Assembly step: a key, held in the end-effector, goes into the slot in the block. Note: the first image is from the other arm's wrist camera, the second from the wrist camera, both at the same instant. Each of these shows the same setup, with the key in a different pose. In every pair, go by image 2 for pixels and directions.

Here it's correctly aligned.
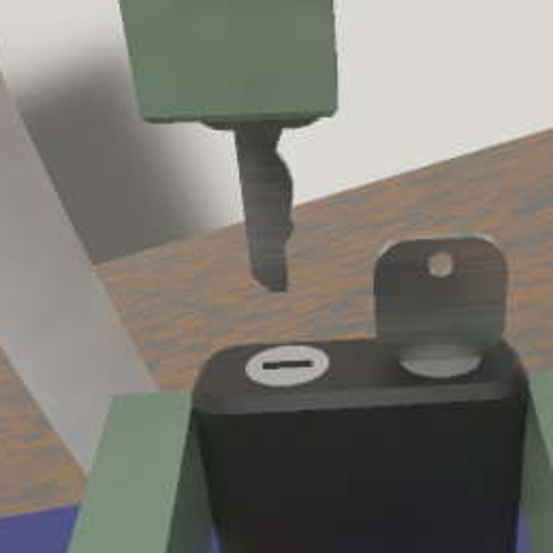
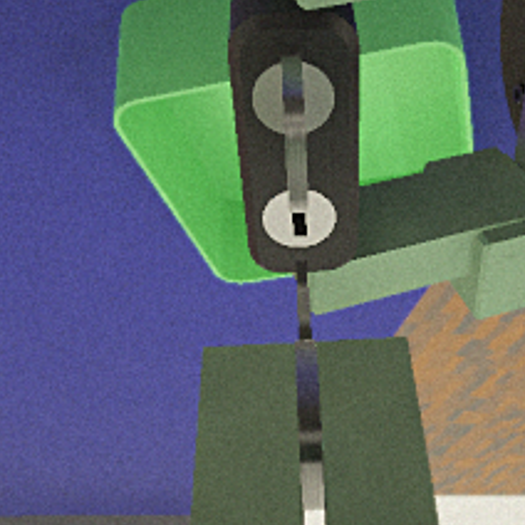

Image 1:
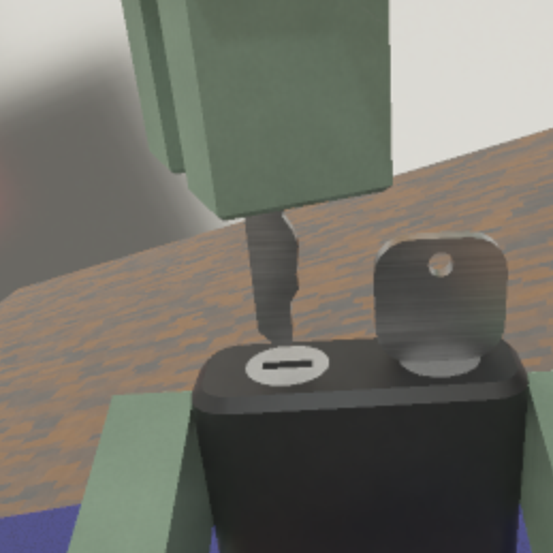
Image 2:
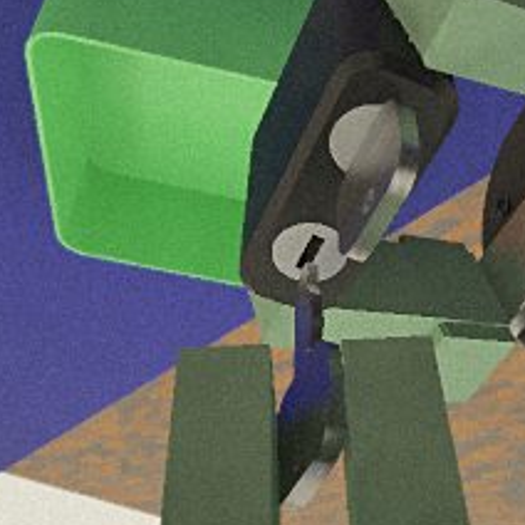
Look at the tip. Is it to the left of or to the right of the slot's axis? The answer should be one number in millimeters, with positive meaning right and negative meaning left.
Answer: 0.0
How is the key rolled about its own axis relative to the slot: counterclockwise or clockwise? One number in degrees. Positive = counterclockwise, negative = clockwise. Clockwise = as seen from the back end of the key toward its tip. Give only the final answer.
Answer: 0
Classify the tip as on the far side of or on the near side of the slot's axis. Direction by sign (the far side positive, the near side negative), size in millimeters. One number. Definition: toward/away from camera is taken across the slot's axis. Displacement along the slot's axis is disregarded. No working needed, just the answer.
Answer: +0.1
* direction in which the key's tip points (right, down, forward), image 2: [-0.02, -0.69, 0.73]

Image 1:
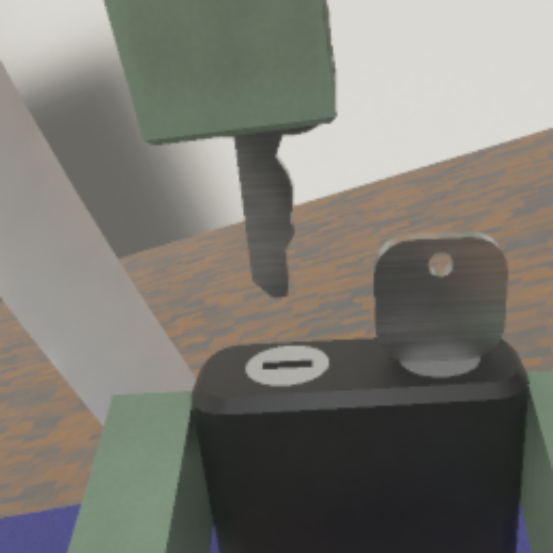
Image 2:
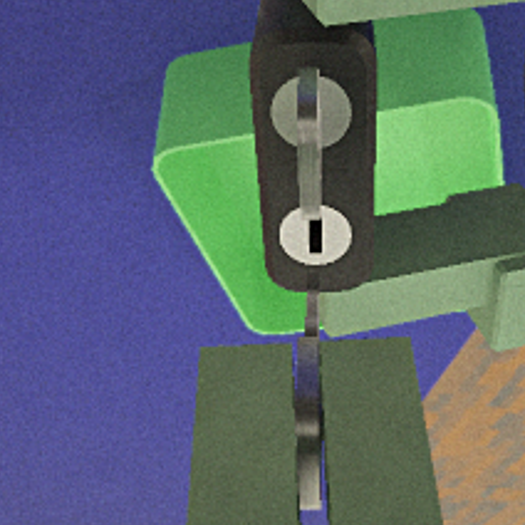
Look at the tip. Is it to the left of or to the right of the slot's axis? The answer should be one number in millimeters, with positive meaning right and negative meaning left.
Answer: -0.1
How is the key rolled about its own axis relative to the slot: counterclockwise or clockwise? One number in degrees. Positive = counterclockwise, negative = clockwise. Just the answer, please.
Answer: 0
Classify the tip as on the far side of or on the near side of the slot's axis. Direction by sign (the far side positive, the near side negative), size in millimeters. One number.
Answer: 0.0
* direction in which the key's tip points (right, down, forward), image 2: [0.00, -0.64, 0.77]

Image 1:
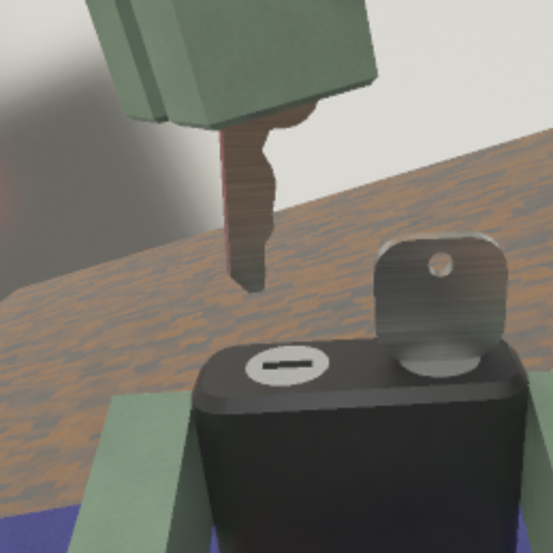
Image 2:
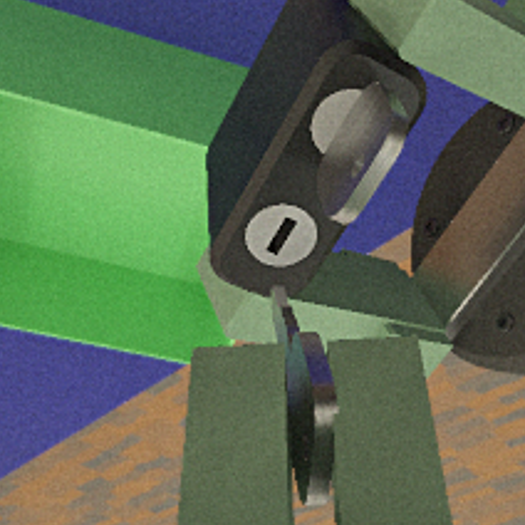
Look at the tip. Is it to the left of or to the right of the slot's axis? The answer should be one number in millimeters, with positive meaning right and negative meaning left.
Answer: -2.5
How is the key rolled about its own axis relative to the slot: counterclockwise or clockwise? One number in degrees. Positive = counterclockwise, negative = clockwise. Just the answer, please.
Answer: +24
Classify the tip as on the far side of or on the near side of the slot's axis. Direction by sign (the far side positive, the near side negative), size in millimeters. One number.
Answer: +3.2
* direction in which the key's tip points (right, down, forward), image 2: [-0.19, -0.53, 0.82]

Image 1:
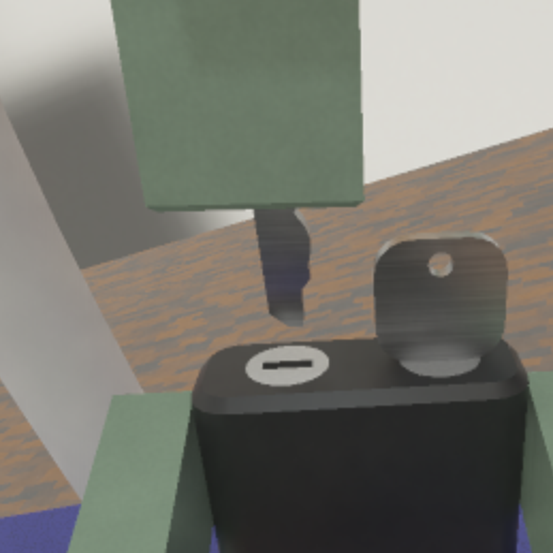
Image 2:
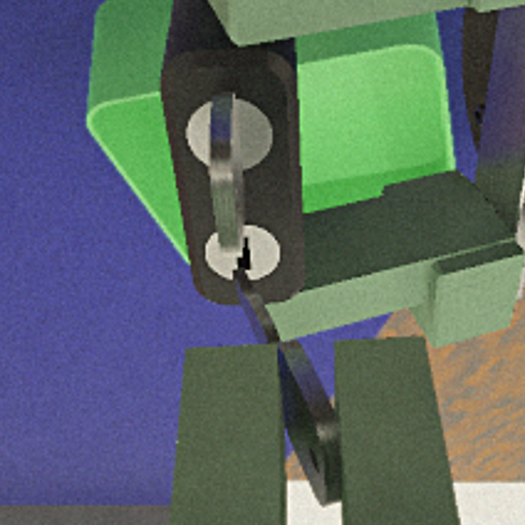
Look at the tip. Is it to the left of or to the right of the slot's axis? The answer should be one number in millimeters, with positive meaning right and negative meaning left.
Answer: -0.8
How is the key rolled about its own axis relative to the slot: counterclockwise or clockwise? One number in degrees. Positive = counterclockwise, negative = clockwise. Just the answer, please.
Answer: 0
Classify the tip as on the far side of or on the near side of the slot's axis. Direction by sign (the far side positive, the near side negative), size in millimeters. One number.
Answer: -2.0
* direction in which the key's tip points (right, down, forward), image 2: [-0.37, -0.65, 0.66]
